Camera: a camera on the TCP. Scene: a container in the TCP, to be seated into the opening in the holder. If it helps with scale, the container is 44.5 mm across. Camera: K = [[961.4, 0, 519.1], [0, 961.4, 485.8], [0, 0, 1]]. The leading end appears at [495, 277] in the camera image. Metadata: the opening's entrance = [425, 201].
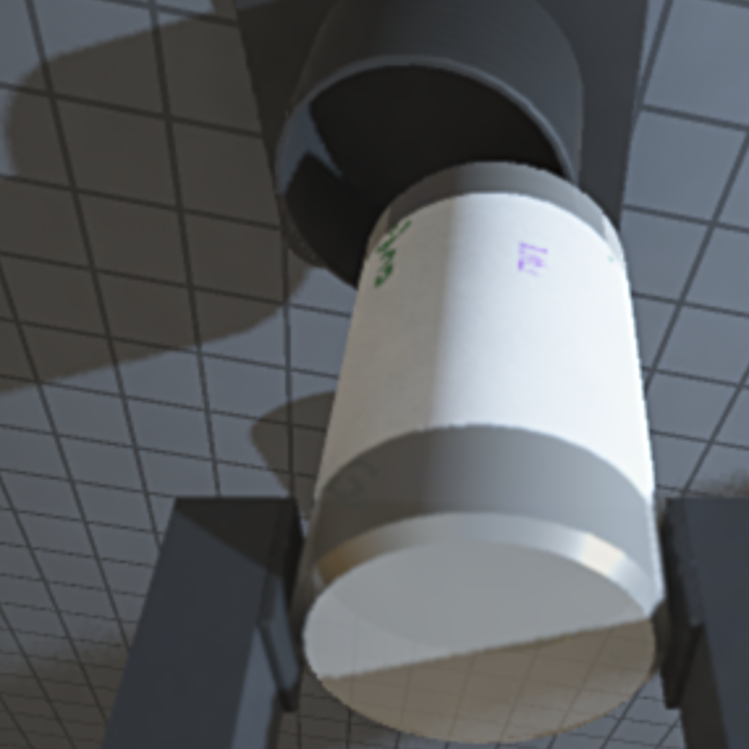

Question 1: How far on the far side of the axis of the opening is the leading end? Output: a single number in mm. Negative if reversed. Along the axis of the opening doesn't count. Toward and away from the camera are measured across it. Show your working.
Leading end at [495, 277], opening at [425, 201]
Gap along the axis ≈ 3.0 mm
Pushed straight in, it lands at [496, 265]
Its miss has a component of 48.8 px further from the camera
Scale that way ≈ 4.73 px/mm
Offset = 48.8 / 4.73 = 10.3 mm
Answer: +10.3
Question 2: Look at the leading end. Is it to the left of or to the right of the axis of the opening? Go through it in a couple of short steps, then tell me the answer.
Leading end at [495, 277], opening at [425, 201]
Gap along the axis ≈ 3.0 mm
Pushed straight in, it lands at [496, 265]
Its miss has a component of 81.7 px to the right
Scale that way ≈ 5.93 px/mm
Offset = 81.7 / 5.93 = 13.8 mm
Answer: Right
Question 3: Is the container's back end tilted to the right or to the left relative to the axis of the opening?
Right
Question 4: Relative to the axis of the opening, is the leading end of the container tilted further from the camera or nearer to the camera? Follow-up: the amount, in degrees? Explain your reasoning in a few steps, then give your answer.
If it were straight, the container would be seen about 41° from end-on
It's seen about 34° from end-on
Its back end leans 41 - 34 = 7° nearer to the camera, so its leading end points further from the camera
Answer: 7° further
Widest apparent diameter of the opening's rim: 293 px
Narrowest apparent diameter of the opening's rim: 236 px
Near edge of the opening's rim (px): [442, 68]
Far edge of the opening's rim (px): [411, 306]
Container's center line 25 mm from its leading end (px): [491, 368]
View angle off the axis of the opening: 38°
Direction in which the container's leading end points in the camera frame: [0.01, -0.72, 0.70]
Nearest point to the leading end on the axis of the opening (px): [422, 212]
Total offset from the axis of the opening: 17.2 mm
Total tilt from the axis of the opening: 8°
